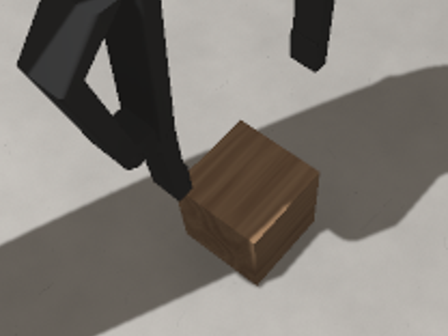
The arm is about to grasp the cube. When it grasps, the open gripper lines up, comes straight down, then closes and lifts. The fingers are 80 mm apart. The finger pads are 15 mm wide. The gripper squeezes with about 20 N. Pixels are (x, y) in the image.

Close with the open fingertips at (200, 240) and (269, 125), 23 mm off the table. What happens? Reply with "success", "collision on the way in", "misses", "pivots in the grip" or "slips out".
success
